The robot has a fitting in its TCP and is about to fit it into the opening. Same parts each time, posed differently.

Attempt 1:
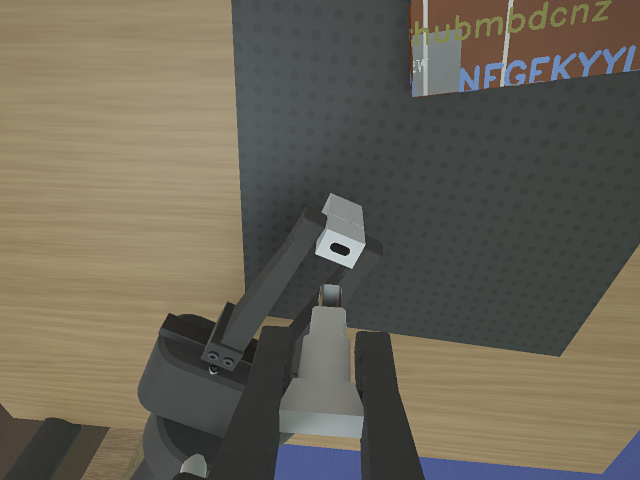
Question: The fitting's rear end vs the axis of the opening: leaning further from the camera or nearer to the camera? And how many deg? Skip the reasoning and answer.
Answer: 0°
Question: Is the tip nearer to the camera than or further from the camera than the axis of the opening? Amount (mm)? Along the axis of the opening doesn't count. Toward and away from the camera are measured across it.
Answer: 5.4 mm further
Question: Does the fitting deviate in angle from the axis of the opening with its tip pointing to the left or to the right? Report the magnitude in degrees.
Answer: 1° right
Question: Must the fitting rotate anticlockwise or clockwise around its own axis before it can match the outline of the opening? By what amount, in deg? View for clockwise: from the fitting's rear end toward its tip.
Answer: 21° clockwise
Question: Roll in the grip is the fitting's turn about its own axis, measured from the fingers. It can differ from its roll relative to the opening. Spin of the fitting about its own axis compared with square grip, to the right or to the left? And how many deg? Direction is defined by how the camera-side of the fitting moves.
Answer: 0°
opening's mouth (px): (340, 249)
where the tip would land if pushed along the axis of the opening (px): (332, 261)

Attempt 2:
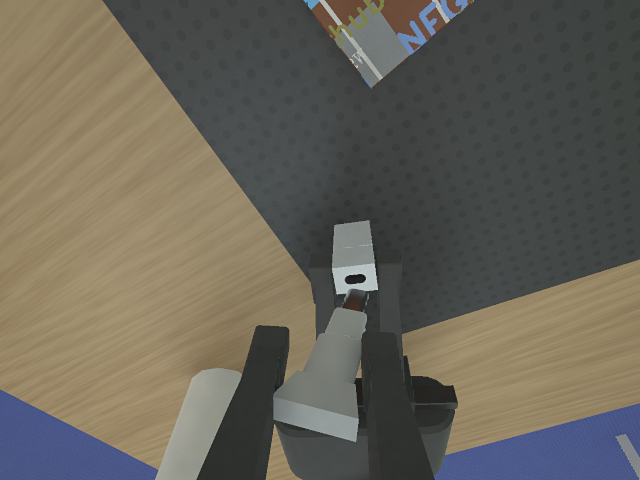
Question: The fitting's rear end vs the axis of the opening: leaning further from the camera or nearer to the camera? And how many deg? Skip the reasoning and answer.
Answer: 4° nearer
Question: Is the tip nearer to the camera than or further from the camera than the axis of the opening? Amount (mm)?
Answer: 1.3 mm nearer
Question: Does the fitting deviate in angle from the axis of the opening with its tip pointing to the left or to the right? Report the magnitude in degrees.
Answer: 13° right
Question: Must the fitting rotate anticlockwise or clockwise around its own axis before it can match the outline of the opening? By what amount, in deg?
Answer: 12° anticlockwise
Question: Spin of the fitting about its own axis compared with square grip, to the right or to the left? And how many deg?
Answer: 0°
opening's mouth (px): (355, 279)
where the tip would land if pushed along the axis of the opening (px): (357, 276)

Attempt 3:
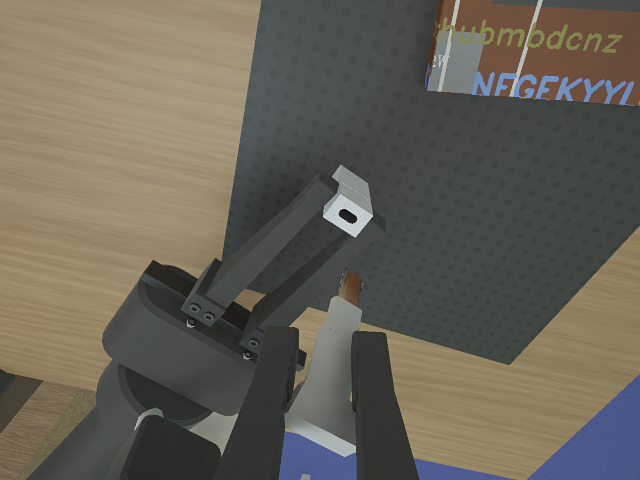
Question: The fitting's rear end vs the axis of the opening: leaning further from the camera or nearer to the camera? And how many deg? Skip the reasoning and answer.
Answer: 11° further
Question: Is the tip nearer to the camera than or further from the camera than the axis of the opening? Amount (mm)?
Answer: 9.4 mm further
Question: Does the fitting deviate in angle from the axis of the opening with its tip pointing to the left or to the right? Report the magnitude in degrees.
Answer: 11° right
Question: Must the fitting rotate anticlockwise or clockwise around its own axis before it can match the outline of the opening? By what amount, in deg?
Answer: 1° clockwise
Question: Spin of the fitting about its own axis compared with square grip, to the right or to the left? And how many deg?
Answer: 30° right
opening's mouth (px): (348, 216)
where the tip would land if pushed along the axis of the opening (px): (351, 237)

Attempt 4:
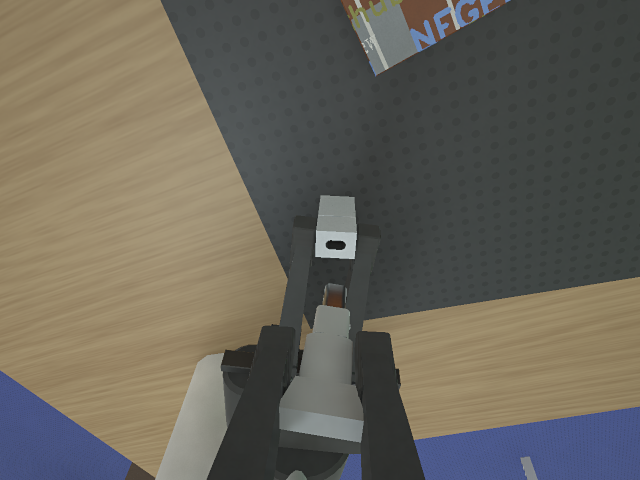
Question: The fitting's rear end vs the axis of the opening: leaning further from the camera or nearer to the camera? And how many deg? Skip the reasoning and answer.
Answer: 0°
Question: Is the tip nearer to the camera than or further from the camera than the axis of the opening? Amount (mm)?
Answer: 4.4 mm further
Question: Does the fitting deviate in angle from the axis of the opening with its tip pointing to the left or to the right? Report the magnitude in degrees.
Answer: 3° right
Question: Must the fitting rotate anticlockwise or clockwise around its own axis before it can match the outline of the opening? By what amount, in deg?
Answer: 5° anticlockwise
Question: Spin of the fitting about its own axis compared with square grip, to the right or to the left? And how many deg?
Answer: 5° right
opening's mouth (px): (335, 245)
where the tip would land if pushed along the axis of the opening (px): (336, 254)

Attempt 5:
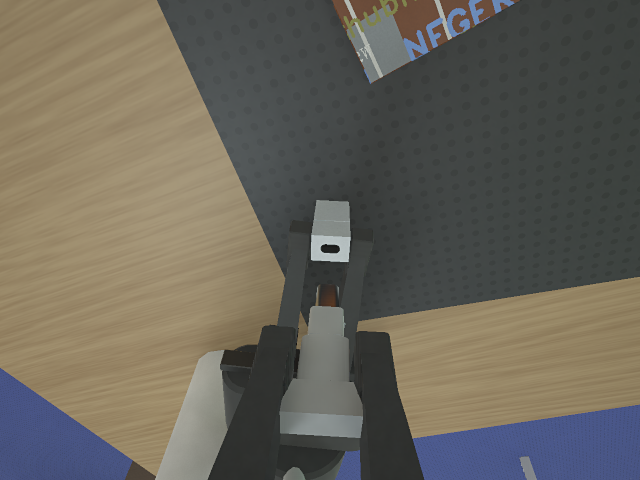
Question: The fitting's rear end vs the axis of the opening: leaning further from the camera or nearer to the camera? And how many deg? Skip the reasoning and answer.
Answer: 0°
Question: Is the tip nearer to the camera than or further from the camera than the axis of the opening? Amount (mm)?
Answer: 0.0 mm
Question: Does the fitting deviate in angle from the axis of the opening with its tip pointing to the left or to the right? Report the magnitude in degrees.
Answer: 0°
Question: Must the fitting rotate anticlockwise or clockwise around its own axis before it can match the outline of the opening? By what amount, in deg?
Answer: 0°
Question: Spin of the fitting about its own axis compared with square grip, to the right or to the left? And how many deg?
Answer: 0°
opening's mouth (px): (330, 248)
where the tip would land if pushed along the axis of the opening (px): (330, 248)

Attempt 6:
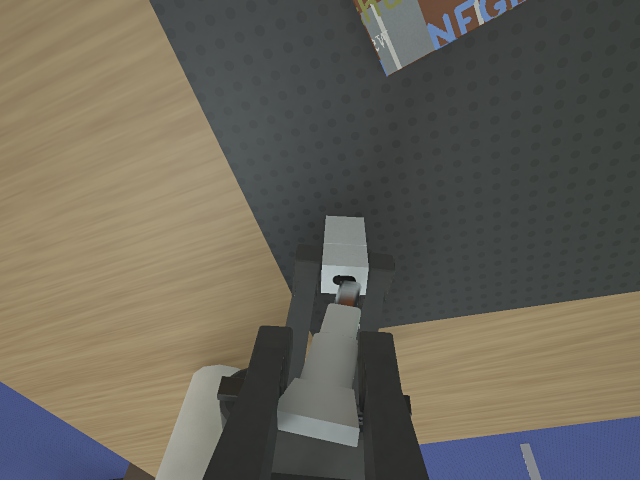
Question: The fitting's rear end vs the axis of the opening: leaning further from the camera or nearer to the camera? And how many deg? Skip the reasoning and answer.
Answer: 2° further
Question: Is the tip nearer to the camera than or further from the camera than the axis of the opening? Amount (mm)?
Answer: 1.4 mm further
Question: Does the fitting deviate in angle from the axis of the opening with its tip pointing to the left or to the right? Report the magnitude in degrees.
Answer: 10° right
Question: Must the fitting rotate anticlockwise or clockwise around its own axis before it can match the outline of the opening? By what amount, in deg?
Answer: 0°
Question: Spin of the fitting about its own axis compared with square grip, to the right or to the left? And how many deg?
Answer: 0°
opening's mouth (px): (344, 280)
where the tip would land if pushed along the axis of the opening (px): (350, 283)

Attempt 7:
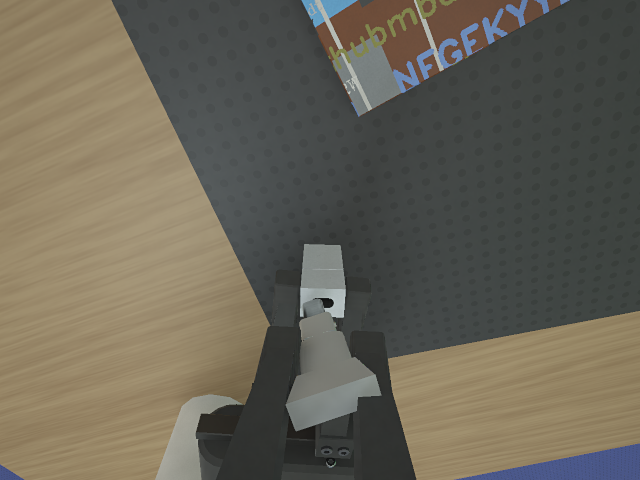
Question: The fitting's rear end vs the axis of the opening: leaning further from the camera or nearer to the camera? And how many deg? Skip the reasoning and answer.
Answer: 10° nearer
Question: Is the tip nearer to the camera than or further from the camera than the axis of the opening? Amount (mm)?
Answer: 0.3 mm further
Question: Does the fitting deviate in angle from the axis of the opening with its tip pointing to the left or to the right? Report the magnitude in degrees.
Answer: 6° left
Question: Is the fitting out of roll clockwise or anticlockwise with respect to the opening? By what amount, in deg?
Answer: 18° anticlockwise
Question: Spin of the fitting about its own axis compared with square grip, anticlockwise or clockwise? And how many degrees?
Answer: 19° anticlockwise
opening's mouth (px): (322, 303)
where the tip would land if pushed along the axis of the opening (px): (312, 303)

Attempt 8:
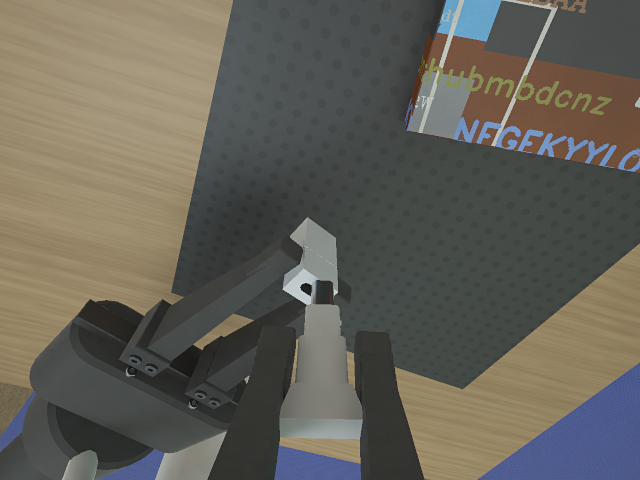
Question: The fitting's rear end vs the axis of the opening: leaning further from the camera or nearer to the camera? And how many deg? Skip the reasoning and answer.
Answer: 0°
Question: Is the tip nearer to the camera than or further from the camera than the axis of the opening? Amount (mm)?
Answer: 3.7 mm nearer
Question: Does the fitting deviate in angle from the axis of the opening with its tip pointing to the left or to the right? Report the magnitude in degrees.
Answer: 0°
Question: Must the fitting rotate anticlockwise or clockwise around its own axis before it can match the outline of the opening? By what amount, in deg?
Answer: 38° clockwise
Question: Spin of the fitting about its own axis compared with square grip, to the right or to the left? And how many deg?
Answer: 0°
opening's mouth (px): (310, 290)
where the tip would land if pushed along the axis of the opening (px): (322, 282)
